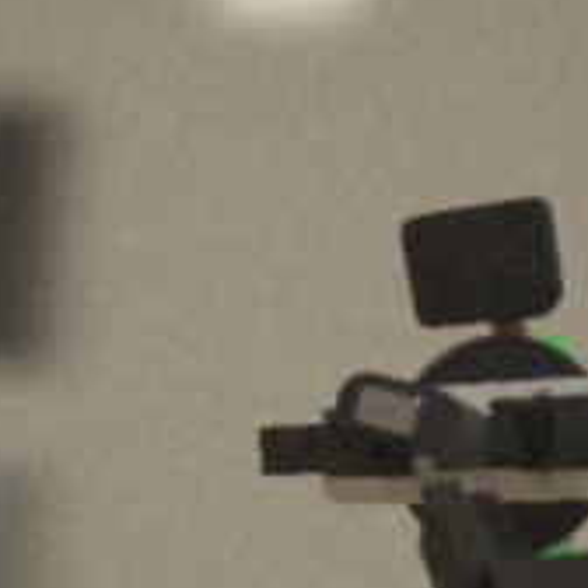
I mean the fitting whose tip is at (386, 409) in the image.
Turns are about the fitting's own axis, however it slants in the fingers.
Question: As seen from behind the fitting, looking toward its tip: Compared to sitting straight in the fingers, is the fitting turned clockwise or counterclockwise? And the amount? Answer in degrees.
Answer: 17° counterclockwise
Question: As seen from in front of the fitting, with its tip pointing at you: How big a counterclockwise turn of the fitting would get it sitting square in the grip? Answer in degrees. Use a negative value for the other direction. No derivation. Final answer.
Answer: 17
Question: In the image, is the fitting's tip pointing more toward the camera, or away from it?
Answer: toward
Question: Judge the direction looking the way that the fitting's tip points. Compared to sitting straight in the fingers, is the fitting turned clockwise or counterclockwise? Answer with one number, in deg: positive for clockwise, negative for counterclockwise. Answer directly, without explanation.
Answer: -17
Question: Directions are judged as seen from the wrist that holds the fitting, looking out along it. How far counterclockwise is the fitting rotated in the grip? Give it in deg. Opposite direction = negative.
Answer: 17
